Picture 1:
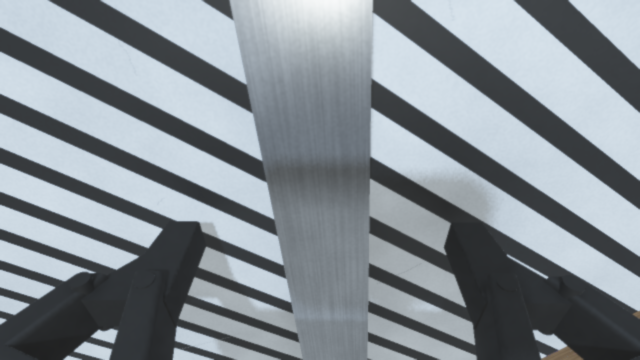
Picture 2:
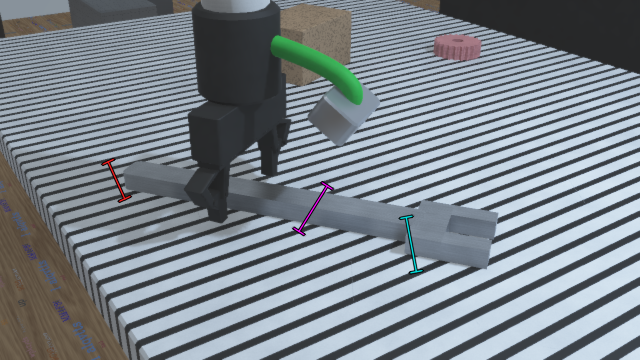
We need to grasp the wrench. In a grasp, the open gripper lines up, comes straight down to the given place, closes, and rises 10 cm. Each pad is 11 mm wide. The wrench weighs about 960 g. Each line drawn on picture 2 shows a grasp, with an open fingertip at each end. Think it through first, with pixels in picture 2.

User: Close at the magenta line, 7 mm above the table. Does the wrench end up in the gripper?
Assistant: Open fingertips: [298, 231] and [327, 185]
Way in: clear.
The fingers overlap it by 7 mm from their tips.
Width at the pads: 24 mm
Once gripped, the pads press on it head-on.
Weight: about 960 g
Center of mass: [313, 207], 0 mm horizontally from the middle of where it's gripped
The pads can hold that.
Answer: Yes
